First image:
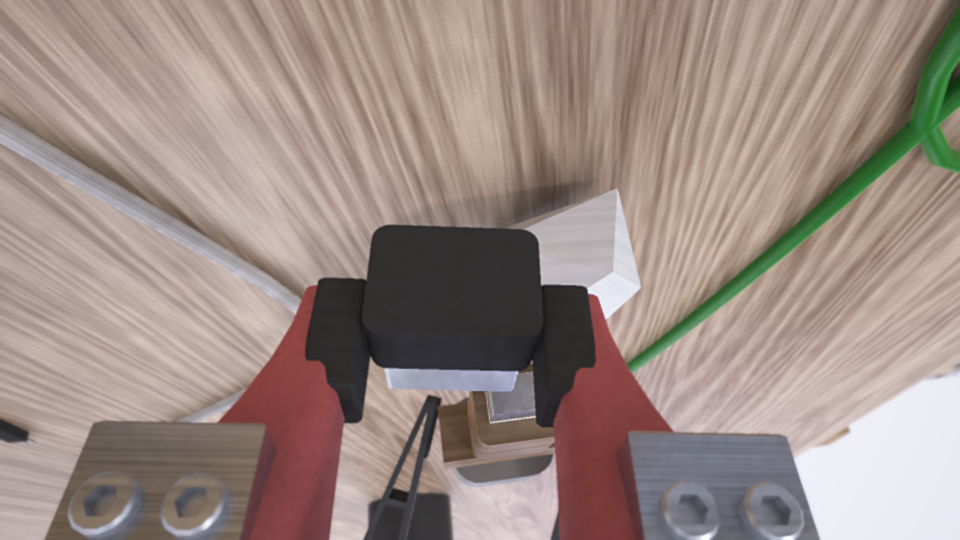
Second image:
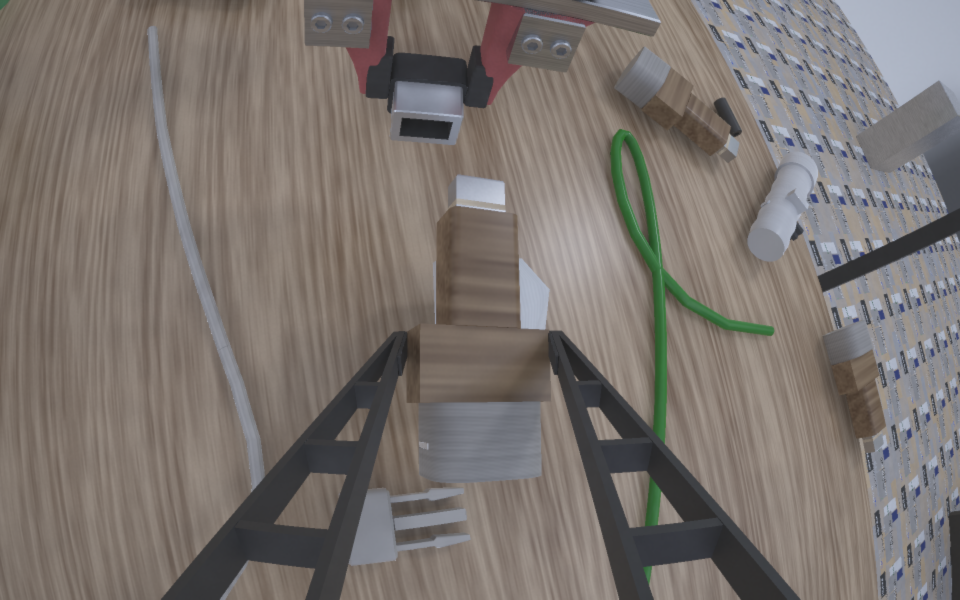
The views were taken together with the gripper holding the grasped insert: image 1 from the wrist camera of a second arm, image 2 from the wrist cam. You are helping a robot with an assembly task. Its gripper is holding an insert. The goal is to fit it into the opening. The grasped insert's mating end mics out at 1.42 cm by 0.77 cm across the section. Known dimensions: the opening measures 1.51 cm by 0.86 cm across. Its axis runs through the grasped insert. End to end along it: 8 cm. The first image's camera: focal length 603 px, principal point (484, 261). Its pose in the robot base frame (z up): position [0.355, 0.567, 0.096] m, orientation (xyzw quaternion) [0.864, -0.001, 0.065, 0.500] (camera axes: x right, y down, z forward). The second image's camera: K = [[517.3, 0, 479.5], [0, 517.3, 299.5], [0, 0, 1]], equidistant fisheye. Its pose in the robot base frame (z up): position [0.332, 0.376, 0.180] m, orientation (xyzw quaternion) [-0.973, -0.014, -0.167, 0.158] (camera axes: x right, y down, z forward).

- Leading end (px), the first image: (525, 391)
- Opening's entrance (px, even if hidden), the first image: (452, 351)
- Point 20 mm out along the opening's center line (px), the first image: (450, 393)
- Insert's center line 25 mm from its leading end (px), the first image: (513, 413)
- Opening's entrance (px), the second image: (425, 128)
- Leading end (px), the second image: (476, 182)
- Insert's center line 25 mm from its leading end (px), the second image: (476, 267)
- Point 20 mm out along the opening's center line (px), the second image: (424, 183)
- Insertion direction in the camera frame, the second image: [-0.04, -0.93, 0.36]
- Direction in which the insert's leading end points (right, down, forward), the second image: [-0.01, -0.98, 0.21]
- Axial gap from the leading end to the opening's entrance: 18 mm
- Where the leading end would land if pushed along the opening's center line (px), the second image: (473, 133)
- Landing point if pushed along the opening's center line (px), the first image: (538, 352)
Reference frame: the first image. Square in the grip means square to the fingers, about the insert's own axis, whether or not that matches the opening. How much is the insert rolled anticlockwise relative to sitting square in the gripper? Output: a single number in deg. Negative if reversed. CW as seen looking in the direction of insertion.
-21
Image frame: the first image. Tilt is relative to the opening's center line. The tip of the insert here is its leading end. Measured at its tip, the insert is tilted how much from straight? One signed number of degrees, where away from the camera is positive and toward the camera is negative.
-9°
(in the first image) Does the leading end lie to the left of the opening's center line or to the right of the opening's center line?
Right
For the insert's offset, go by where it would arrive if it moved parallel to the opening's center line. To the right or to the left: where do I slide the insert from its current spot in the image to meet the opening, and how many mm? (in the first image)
To the left, 14 mm
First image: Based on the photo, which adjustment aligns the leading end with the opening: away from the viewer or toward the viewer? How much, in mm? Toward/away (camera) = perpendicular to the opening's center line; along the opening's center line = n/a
3 mm toward
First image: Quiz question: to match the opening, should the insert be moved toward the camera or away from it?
Toward it
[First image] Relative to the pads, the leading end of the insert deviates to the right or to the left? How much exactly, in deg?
0°
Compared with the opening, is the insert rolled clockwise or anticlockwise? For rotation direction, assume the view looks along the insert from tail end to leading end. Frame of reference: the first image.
Clockwise
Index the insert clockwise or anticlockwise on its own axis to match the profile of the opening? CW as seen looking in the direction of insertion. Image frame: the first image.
Anticlockwise
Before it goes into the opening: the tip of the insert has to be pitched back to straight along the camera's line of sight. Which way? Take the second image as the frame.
Away from the lens
